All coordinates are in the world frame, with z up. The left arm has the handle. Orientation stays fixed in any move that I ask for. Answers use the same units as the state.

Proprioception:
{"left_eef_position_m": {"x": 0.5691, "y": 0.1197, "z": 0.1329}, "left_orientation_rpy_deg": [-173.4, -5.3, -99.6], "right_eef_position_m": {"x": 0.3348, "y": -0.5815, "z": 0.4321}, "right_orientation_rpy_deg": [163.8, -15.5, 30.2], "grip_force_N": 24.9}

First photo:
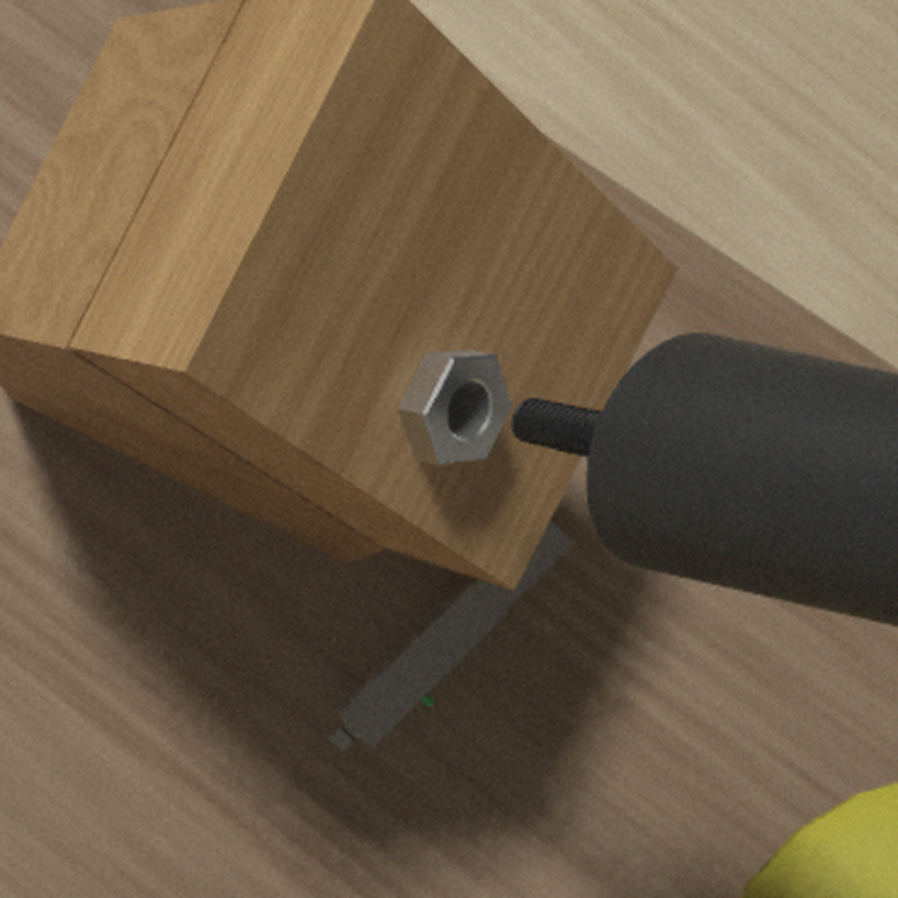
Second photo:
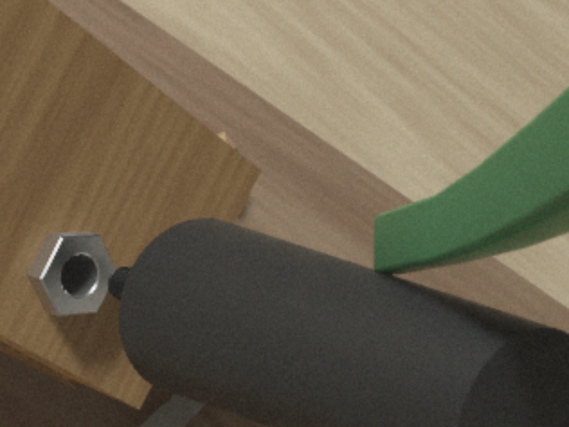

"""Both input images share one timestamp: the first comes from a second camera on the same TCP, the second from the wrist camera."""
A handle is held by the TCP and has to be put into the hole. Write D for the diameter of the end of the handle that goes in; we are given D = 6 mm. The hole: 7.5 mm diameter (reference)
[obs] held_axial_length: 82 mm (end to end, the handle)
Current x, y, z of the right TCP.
{"x": 0.3348, "y": -0.5815, "z": 0.4321}
